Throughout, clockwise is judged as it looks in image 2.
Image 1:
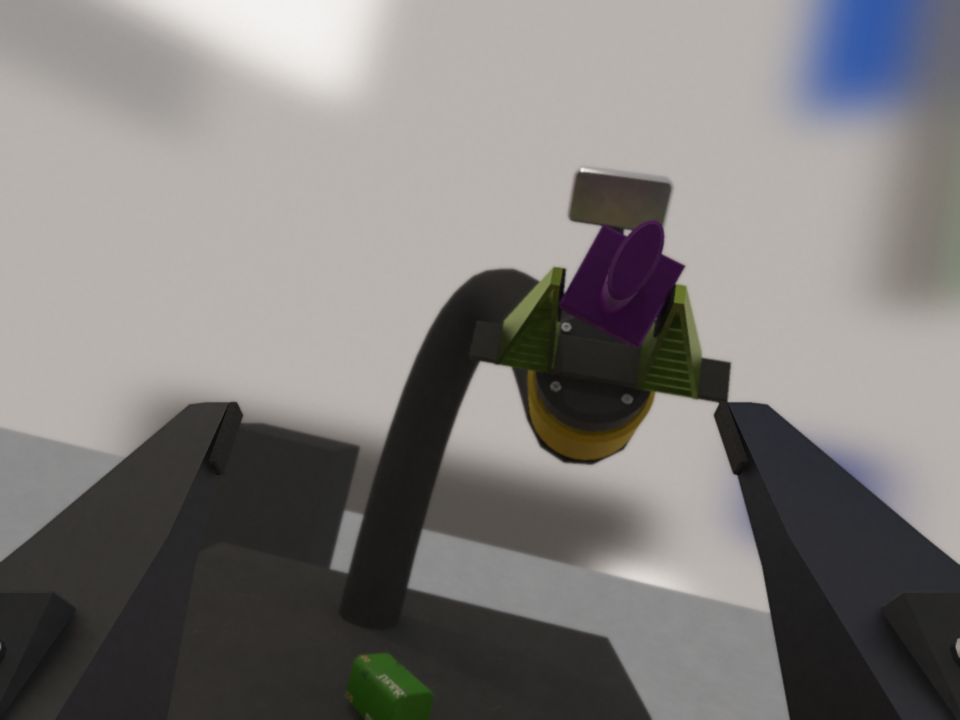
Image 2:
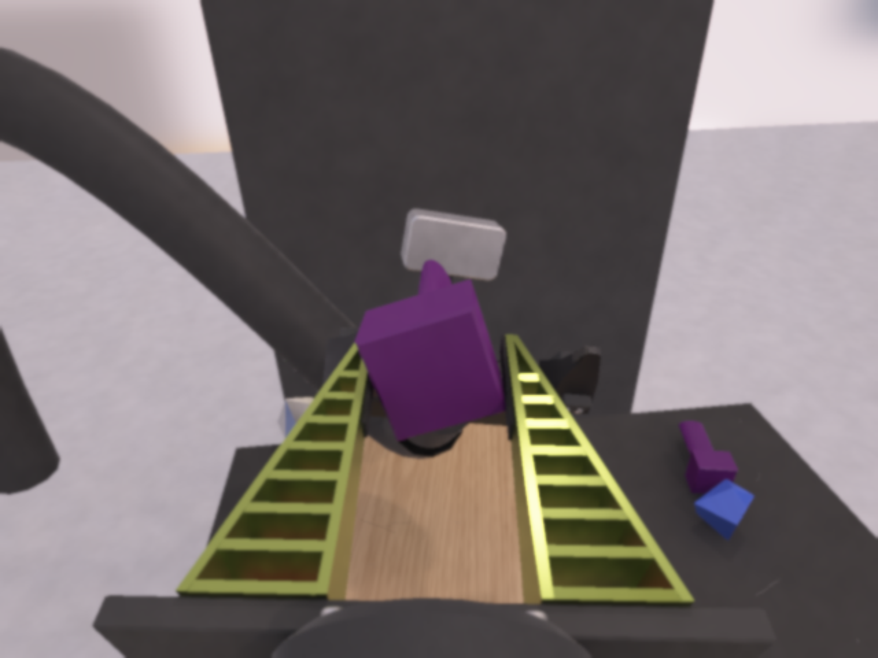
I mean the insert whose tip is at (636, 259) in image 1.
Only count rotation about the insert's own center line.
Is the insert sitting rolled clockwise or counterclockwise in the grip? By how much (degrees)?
19.2 degrees counterclockwise

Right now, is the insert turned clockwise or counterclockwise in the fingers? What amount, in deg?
19.2 degrees counterclockwise
